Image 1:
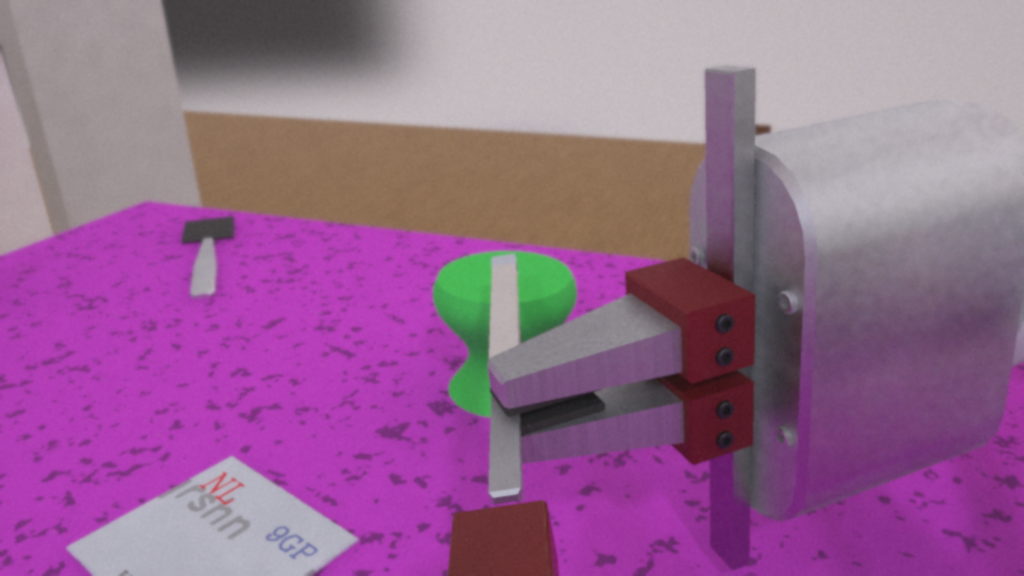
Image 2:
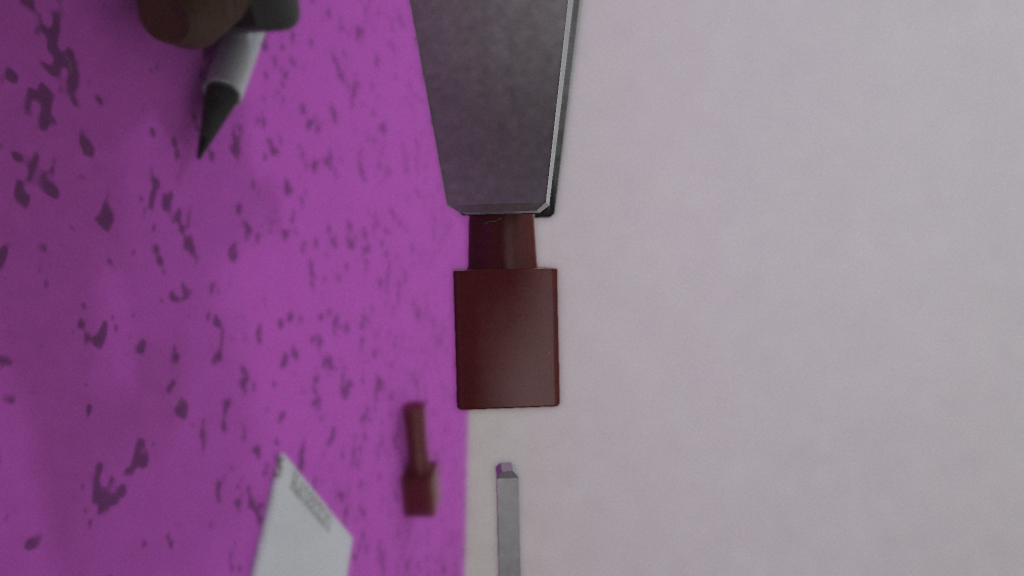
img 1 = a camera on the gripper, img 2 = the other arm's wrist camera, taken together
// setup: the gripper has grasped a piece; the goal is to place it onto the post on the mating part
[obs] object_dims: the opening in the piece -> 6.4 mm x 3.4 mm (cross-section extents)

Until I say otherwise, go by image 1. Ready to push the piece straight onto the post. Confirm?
Yes. It's lined up and straight, so push it straight on.
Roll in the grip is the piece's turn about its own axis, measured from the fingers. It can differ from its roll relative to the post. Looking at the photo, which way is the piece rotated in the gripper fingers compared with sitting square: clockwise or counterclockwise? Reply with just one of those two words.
counterclockwise
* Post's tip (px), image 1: (506, 499)
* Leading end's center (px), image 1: (505, 535)
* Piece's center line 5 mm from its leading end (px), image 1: (505, 556)
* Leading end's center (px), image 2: (505, 396)
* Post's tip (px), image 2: (506, 466)
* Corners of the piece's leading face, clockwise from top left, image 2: (457, 387), (547, 384), (561, 407), (456, 411)
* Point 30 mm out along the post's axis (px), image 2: (501, 244)
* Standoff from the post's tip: 9.5 mm
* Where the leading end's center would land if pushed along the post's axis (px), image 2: (507, 466)
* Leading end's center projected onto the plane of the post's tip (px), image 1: (505, 498)
